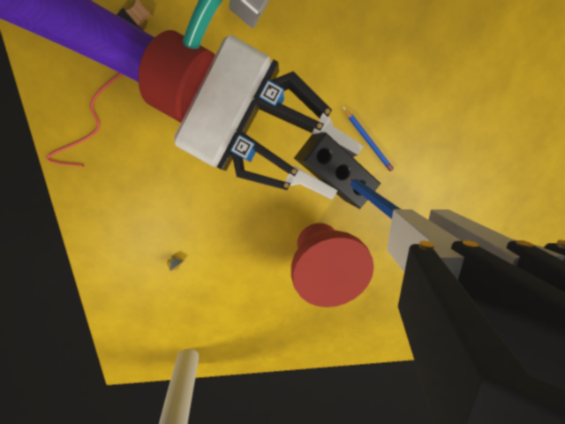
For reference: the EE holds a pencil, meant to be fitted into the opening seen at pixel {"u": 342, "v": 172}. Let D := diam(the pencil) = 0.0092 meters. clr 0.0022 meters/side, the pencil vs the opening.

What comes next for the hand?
Tilt the pencil's rear end 6.1° up in the image and 7.2° away from the camera, pivoting on its leading end. Shift the pencil 4 mm up in the image and 8 mm towards the camera. Then push it straight in.
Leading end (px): (349, 179)
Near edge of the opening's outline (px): (336, 170)
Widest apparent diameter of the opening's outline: 15 px
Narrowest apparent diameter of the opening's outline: 13 px
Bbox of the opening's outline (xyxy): [336, 165, 349, 179]
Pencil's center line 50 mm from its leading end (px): (367, 193)
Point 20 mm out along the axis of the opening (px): (352, 175)
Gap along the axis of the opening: 1 mm
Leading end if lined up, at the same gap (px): (343, 172)
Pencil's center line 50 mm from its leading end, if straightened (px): (377, 188)
